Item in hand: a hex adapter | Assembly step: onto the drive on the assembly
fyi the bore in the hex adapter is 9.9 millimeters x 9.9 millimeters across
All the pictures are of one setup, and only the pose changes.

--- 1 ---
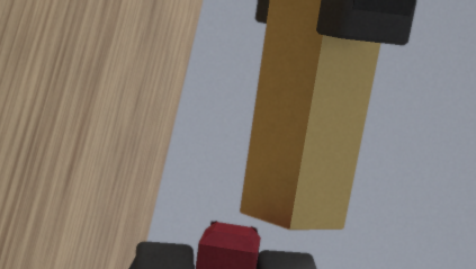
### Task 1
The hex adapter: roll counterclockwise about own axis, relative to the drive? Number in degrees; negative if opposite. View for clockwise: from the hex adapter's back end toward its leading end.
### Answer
0
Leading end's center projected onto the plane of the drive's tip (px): [291, 216]
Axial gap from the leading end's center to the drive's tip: 0.06 cm

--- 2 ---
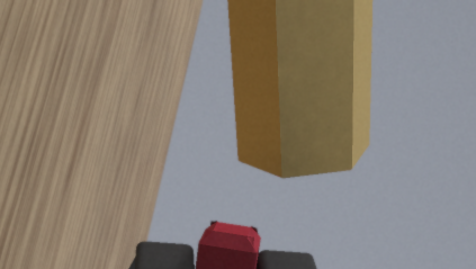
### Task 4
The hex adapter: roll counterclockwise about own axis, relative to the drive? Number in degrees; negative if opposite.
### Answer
-16
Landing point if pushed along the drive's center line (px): [289, 236]
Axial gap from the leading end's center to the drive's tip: 1.34 cm

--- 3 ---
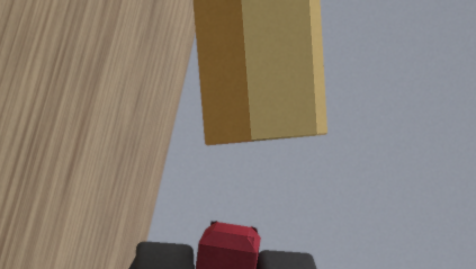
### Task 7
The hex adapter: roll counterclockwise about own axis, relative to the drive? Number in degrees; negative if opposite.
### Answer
-10
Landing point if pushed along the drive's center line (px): [254, 222]
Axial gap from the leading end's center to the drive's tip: 1.40 cm

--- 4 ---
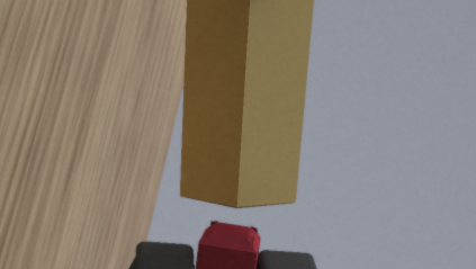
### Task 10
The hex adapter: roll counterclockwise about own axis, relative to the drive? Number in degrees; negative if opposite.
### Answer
5
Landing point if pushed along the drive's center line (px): [233, 226]
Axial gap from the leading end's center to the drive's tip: 0.58 cm

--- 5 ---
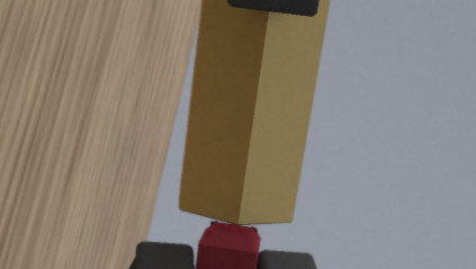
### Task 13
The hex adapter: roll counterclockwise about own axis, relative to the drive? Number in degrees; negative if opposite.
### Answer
9
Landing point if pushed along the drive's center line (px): [231, 225]
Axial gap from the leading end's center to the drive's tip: 0.30 cm
